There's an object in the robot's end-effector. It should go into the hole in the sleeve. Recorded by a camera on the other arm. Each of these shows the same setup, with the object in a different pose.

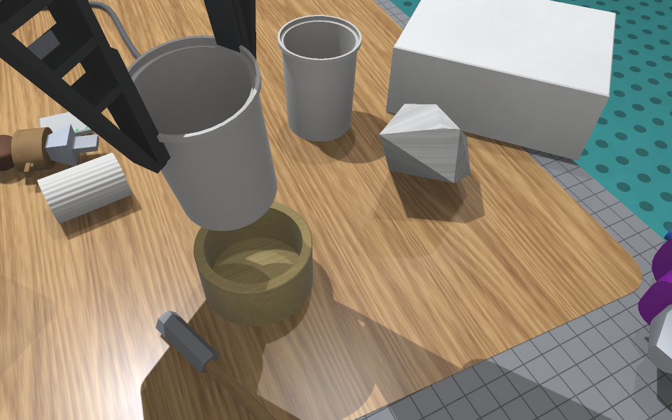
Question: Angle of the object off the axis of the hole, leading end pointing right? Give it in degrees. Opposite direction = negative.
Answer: +6

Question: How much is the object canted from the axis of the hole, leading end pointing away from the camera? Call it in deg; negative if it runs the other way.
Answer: +7

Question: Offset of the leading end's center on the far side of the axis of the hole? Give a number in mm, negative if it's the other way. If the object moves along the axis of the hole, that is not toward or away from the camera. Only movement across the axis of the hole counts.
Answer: +5.3

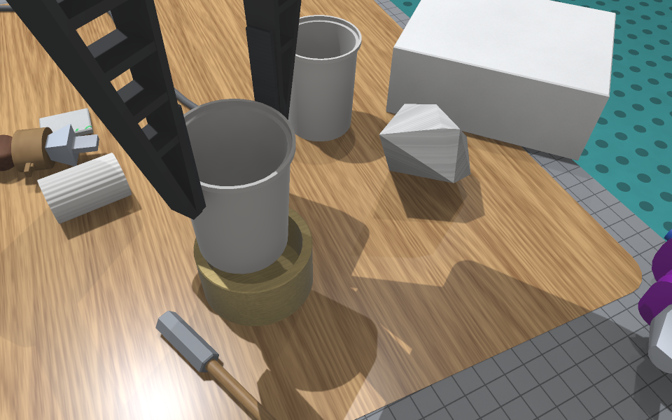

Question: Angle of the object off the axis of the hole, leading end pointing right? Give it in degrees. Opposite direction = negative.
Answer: -1

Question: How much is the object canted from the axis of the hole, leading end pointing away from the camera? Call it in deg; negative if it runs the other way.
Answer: +3

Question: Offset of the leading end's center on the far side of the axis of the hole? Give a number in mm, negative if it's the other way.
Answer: +3.0

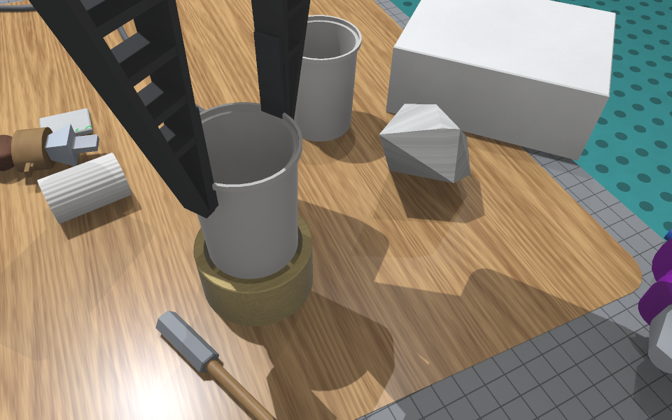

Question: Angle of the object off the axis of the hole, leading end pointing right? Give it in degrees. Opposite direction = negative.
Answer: 0

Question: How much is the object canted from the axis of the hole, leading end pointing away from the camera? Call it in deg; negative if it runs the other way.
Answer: 0

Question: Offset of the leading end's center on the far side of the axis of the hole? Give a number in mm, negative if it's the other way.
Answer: 0.0

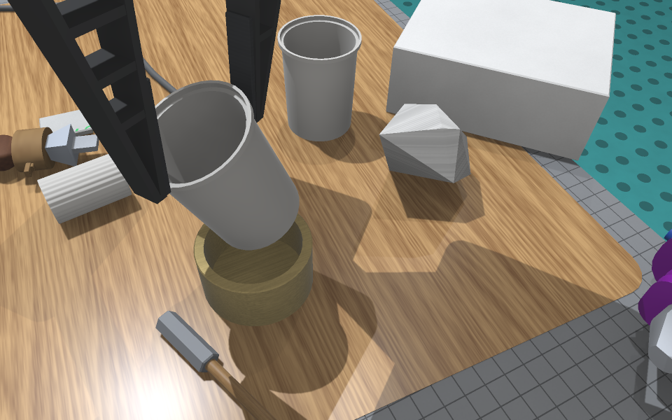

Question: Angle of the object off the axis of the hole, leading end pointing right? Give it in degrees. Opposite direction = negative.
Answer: +20

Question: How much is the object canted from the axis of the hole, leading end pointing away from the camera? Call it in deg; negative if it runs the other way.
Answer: +9

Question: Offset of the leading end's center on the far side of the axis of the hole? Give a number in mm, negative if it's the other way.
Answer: +8.7

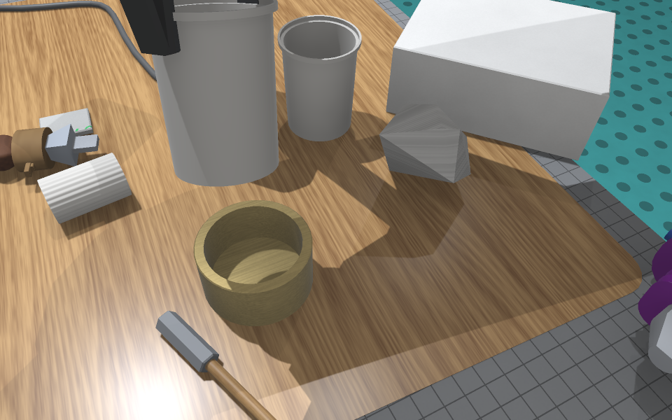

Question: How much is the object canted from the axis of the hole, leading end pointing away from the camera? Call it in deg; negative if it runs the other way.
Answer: -21

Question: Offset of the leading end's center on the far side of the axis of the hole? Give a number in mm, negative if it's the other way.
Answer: +3.8

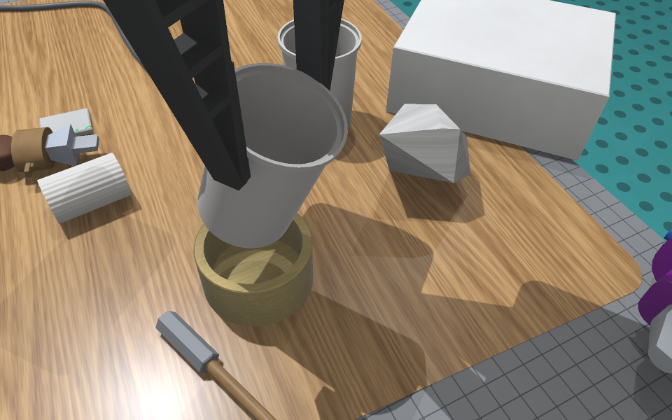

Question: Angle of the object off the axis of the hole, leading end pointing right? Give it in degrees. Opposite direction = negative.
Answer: -17

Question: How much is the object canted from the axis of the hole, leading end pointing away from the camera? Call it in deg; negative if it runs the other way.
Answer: +11

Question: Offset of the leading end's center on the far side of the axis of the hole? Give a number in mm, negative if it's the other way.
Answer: +2.8

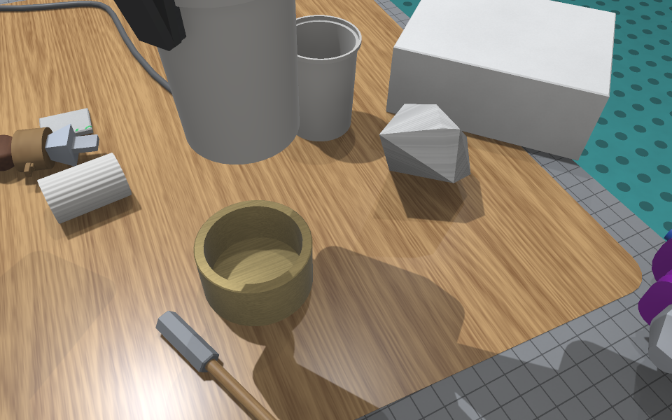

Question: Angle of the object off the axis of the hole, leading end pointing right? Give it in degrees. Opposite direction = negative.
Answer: +2

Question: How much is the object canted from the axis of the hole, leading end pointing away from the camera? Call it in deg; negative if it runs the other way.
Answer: +1

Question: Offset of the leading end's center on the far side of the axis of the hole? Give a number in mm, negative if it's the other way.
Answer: -1.4

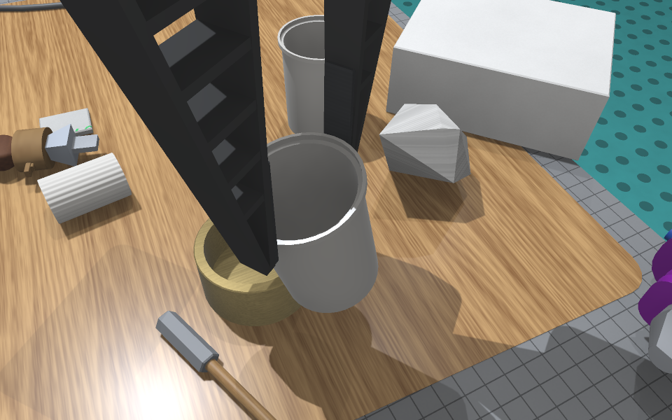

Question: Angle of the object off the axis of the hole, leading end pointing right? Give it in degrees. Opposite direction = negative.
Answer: +13

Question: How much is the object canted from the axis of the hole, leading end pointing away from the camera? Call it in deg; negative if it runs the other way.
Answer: +6

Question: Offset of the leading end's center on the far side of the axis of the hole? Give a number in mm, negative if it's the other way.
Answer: -17.0
